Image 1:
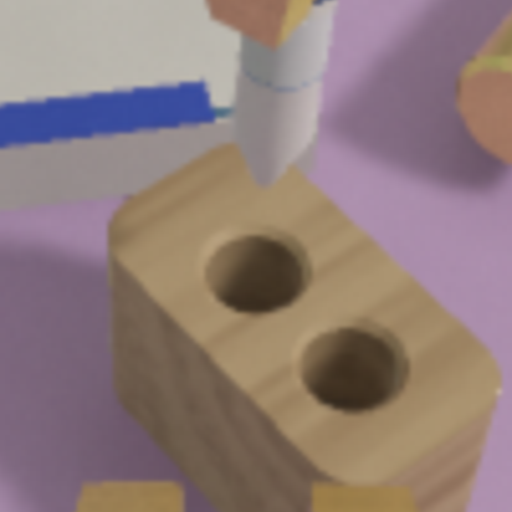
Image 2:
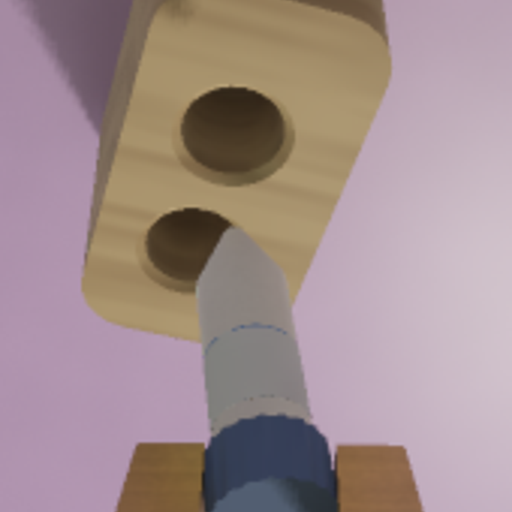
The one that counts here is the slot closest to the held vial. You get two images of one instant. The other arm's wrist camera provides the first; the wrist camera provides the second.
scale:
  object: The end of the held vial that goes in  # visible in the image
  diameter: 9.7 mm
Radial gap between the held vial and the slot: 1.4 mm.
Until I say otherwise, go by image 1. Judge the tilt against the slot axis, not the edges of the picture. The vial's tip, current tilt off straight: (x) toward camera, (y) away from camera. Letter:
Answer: x

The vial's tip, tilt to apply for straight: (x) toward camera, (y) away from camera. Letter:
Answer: y

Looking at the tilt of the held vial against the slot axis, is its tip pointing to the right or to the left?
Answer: left
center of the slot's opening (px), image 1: (254, 269)
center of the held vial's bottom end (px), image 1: (264, 179)
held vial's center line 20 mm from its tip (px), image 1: (282, 55)
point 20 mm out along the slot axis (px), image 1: (261, 168)
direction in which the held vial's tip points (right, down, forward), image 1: [-0.08, 0.60, 0.80]
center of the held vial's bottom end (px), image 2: (234, 235)
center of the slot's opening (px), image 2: (232, 136)
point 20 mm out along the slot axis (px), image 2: (231, 244)
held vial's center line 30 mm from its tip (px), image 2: (262, 438)
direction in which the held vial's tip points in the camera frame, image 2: [-0.09, -0.72, 0.68]
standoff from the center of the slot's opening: 18 mm
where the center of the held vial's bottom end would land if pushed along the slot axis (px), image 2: (234, 139)
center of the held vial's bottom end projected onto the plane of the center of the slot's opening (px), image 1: (257, 269)
